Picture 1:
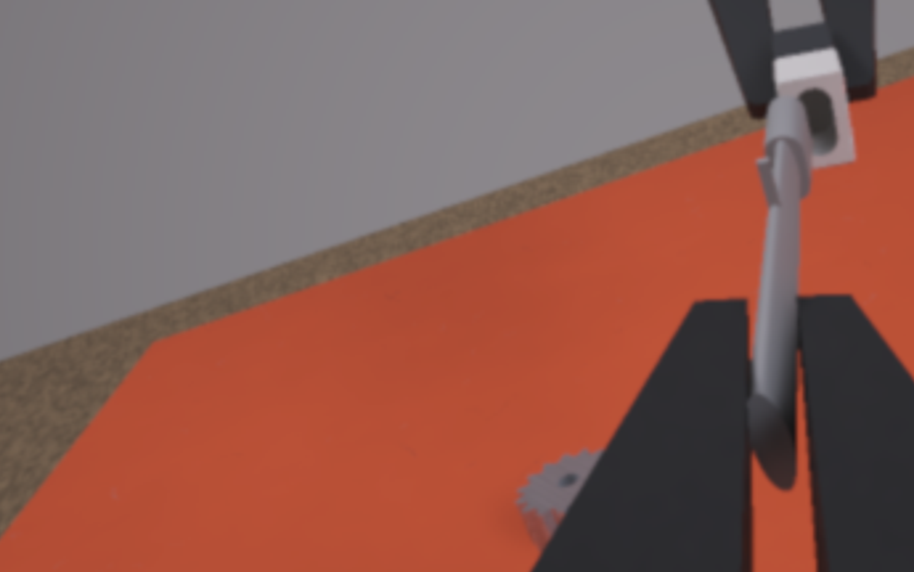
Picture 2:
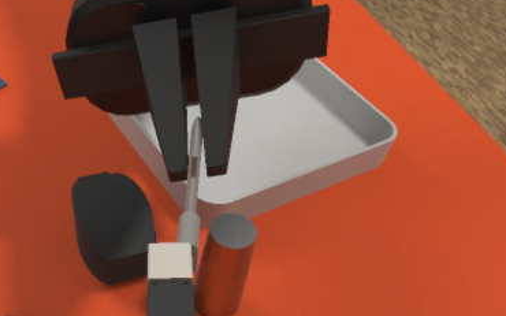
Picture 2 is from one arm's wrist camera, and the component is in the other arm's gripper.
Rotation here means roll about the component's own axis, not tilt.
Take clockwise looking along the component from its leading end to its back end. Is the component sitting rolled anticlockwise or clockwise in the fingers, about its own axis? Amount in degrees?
clockwise, 11°
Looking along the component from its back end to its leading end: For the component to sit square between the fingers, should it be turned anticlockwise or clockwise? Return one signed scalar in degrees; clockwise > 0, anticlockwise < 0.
11
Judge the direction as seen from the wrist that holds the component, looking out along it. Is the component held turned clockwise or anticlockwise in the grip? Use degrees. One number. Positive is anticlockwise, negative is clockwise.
11
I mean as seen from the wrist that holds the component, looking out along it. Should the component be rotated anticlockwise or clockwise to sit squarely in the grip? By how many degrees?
clockwise, 11°
